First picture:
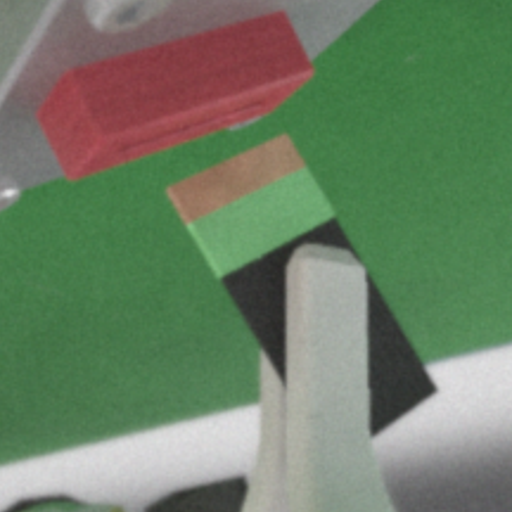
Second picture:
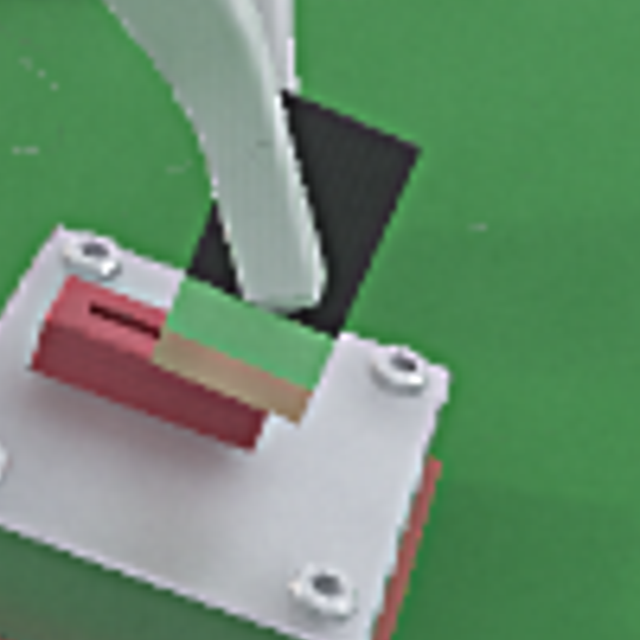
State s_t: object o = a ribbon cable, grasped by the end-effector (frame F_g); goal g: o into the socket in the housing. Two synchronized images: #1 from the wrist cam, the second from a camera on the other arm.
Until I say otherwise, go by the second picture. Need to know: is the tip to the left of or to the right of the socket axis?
right
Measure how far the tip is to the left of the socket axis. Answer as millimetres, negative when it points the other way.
-6.9
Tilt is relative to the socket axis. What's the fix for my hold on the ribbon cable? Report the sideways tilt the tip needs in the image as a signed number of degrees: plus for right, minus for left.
4°
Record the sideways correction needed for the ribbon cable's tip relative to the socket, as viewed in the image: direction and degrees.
Right, 4°
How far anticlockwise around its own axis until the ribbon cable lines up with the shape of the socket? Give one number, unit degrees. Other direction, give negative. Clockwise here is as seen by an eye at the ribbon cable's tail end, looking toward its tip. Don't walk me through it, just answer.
-1
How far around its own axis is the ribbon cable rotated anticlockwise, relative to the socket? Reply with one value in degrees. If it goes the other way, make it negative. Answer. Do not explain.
1
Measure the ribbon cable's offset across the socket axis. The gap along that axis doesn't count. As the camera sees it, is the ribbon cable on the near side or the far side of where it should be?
the near side
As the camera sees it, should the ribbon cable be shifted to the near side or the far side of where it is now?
the far side
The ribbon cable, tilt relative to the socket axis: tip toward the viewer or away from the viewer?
toward
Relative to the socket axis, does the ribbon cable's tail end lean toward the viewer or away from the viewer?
away
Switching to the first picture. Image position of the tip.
(228, 161)
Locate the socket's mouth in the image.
(195, 126)
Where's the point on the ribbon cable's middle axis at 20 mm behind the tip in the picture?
(330, 331)
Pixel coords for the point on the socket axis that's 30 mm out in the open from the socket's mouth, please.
(344, 427)
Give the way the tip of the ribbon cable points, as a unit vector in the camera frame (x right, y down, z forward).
[-0.51, -0.86, 0.02]
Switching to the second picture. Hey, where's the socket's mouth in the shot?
(168, 335)
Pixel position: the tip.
(225, 391)
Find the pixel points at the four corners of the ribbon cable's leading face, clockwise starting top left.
(151, 356), (301, 420), (299, 425), (149, 361)
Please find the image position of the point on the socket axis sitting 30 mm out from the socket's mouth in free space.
(251, 76)
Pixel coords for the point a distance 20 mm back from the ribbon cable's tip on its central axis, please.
(298, 217)
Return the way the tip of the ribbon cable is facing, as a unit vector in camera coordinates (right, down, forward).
[-0.34, 0.83, 0.45]
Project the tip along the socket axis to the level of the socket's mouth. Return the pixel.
(219, 408)
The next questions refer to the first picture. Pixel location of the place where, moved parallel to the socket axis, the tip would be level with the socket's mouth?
(218, 142)
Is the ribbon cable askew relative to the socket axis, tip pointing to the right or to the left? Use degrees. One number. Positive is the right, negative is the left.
-5
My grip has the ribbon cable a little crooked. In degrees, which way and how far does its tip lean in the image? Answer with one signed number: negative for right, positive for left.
5°
